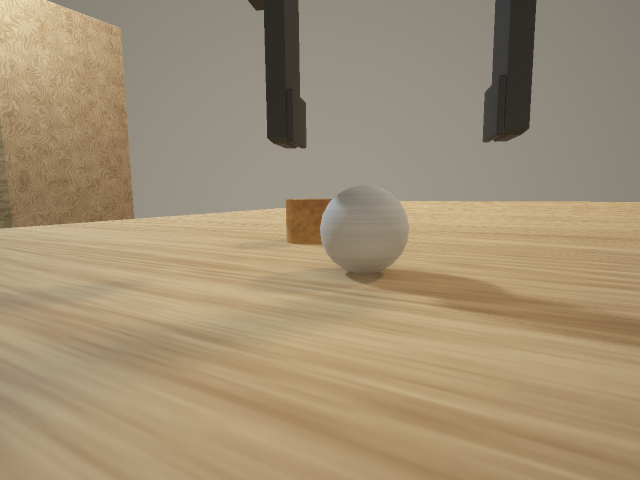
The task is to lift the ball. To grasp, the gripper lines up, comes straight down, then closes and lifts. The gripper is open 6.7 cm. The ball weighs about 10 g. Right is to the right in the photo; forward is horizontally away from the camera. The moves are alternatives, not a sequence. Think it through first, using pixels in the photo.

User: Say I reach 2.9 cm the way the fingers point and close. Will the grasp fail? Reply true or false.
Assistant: Open fingertips: (301, 221) and (485, 222)
Their height above the table: 1.8 cm
Way in: clear.
The fingers overlap it by 1.4 cm from their tips.
Width at the pads: 3.1 cm
Once gripped, the pads press on it about 10° from head-on.
Weight: about 10 g
Center of mass: (363, 229), 0.5 cm horizontally from the middle of where it's gripped
The pads can hold that.
Answer: false

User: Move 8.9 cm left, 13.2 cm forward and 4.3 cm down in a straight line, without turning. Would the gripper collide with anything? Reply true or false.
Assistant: Path of the gripper's tip: (390, 142) to (231, 228)
Height above the table: 4.7 cm to 0.4 cm
After 10.0 cm, a finger hits the cylinder at (331, 199).
Answer: true

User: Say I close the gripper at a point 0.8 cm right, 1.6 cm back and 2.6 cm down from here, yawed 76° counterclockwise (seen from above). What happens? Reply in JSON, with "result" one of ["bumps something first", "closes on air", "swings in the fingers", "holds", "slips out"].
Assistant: Open fingertips: (396, 223) and (436, 210)
Their height above the table: 2.1 cm
Way in: clear.
The fingers overlap it by 0.6 cm from their tips.
They meet a corner or a slope.
That's too steep for friction to hold.
Answer: {"result": "slips out"}
